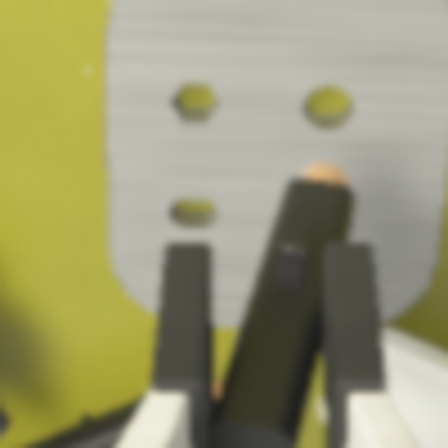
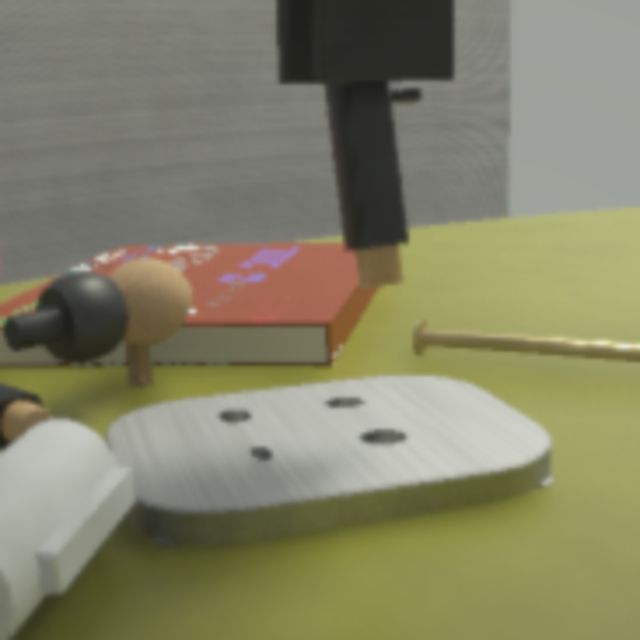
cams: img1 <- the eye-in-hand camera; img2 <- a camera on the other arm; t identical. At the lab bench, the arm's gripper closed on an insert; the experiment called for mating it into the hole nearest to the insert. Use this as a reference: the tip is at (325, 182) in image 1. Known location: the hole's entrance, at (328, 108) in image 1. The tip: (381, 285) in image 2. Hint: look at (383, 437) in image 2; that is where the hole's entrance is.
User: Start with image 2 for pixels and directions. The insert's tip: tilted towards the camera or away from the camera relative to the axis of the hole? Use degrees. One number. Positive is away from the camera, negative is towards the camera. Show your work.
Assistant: If it were straight, the insert would be seen about 80° from end-on
It's seen about 88° from end-on
Its rear end leans 88 - 80 = 8° away from the camera, so its tip points towards the camera
So: -8
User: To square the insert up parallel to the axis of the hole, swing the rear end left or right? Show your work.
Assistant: Tip at (381, 285)
20 mm back along its center line: (364, 148)
If it were straight, that would be at (380, 147)
The difference has a component of 16.2 px left
At about 7.01 px/mm, that's 16.2 / 7.01 = 2.3 mm
Its rear end leans asin(2.3 / 20) = 7° that way, so its tip points right
So: right
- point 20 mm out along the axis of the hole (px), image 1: (333, 177)
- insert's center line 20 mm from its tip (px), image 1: (300, 272)
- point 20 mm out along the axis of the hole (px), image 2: (380, 305)
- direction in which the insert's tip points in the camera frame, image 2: [0.12, 0.97, 0.20]
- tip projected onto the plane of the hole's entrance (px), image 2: (384, 434)
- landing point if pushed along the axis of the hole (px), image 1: (320, 103)
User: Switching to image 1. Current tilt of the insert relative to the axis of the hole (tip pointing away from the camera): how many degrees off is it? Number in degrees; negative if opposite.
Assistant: -2
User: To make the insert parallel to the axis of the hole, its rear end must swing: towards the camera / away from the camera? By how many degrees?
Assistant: 2 degrees towards
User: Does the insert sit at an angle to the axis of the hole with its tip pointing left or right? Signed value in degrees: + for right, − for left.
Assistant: 11
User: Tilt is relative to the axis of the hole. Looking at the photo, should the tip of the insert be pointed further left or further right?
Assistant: It should be pointed further left.
